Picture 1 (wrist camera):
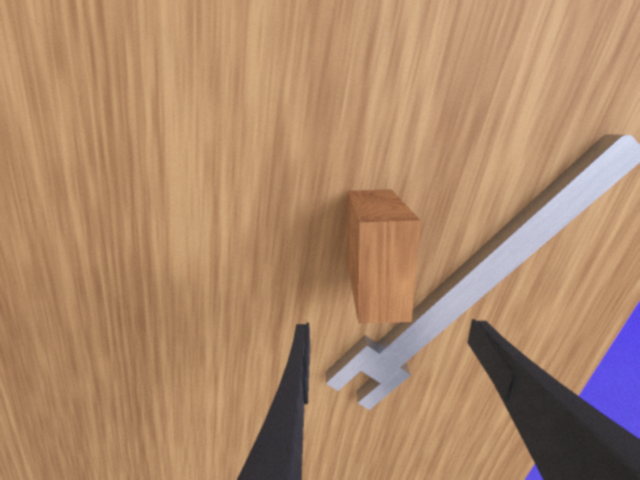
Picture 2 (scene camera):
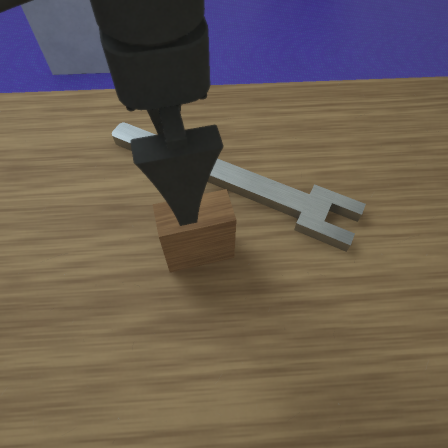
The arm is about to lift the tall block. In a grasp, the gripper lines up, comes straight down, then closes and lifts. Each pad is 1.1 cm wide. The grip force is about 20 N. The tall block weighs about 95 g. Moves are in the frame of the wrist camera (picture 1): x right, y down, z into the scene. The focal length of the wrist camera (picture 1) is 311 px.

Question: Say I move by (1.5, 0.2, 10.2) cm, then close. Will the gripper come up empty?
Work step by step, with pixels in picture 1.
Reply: Open fingertips: (336, 293) and (421, 291)
Their height above the table: 4.1 cm
Way in: clear.
The fingers overlap it by 3.3 cm from their tips.
Width at the pads: 3.2 cm
Once gripped, the pads press on it head-on.
Weight: about 95 g
Center of mass: (376, 249), 3.2 cm horizontally from the middle of where it's gripped
The pads can hold that.
Answer: No.
